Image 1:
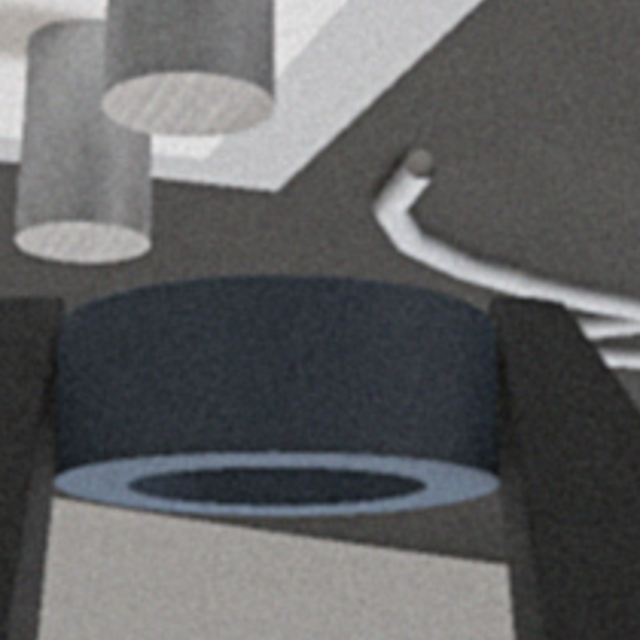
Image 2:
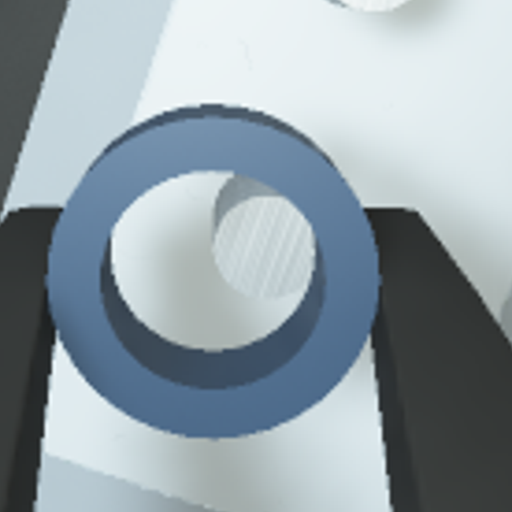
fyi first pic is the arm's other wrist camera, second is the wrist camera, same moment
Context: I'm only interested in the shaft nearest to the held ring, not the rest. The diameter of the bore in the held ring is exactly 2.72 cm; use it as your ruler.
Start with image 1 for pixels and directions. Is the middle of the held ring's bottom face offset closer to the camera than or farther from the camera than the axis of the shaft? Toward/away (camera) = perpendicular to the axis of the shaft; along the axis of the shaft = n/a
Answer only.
farther
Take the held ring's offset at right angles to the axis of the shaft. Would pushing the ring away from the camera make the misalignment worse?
Yes
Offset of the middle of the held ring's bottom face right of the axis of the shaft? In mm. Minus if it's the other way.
8.4
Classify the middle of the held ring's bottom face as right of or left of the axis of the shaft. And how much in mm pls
8.4 mm right
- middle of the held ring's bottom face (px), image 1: [277, 331]
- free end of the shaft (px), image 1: [188, 106]
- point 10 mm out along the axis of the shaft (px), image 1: [186, 208]
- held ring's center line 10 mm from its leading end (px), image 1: [276, 438]
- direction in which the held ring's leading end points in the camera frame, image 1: [0.01, -0.96, 0.27]
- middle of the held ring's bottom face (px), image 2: [212, 253]
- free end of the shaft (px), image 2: [267, 248]
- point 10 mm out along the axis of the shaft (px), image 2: [270, 264]
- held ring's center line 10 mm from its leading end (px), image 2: [212, 272]
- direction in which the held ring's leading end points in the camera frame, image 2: [0.02, -0.19, 0.98]
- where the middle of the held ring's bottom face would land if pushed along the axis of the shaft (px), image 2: [212, 220]
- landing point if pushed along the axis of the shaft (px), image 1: [277, 123]
